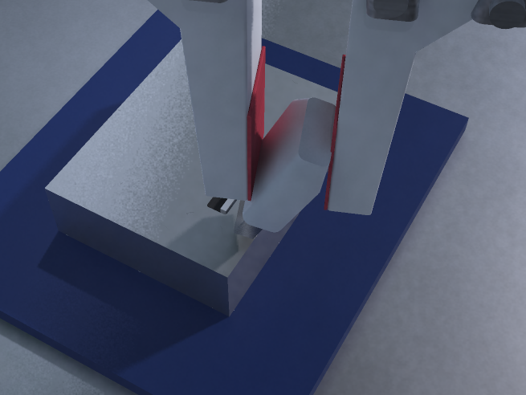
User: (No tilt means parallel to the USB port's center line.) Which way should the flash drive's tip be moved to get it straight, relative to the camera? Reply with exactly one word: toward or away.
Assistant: toward

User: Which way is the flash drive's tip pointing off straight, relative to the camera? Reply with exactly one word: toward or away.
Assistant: away

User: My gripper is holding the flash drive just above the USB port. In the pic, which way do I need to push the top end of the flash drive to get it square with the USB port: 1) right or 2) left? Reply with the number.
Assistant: 2

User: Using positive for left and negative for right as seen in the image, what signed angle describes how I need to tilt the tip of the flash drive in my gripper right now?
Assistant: -18.6°

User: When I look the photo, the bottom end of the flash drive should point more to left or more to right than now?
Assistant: right

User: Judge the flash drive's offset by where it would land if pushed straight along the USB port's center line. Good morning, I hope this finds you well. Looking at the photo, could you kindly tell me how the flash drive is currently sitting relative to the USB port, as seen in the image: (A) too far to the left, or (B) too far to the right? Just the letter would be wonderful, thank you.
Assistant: B

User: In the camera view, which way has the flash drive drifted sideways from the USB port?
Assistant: To the right

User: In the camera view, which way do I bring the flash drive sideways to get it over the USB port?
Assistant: To the left

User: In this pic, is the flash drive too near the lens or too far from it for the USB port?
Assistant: Too near

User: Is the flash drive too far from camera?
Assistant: No

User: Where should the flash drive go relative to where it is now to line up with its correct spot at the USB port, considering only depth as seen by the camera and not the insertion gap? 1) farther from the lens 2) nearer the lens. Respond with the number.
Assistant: 1

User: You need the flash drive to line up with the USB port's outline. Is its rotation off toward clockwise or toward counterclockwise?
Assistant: It's off toward counterclockwise.

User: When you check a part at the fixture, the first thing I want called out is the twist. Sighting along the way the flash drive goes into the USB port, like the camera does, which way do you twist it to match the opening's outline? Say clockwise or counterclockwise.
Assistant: clockwise
